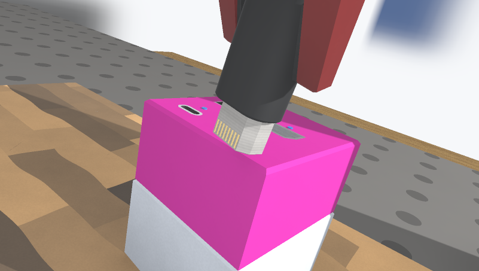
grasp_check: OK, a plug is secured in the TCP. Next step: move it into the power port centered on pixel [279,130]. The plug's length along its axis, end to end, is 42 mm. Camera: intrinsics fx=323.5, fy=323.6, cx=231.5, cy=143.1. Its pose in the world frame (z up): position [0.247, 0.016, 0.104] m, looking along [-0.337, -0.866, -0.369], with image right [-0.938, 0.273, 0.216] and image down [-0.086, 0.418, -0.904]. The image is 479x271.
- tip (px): (234, 141)
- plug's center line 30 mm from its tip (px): (279, 19)
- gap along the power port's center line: 4.7 mm
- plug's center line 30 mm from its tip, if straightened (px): (264, 15)
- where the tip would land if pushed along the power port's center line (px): (230, 158)
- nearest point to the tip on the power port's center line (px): (283, 117)
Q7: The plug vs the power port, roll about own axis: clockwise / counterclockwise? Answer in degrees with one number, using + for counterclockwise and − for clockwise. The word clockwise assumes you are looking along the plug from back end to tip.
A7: -7
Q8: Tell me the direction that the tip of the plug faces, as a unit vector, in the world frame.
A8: [0.11, -0.03, -0.99]
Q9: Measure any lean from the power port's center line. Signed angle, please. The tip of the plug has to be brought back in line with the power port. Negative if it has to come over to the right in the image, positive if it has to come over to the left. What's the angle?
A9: -6°
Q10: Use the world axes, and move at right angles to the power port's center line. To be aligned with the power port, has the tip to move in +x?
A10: no
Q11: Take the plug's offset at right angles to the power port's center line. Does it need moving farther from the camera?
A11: Yes.
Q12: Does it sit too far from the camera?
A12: No.
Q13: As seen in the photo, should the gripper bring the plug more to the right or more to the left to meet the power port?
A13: It should bring it more to the right.
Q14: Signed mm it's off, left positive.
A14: 11.9 mm
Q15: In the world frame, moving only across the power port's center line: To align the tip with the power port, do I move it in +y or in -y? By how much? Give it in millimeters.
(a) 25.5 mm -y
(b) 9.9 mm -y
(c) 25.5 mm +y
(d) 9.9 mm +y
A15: a
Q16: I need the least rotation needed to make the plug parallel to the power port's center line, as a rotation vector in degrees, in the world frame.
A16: [2, 6, 0]
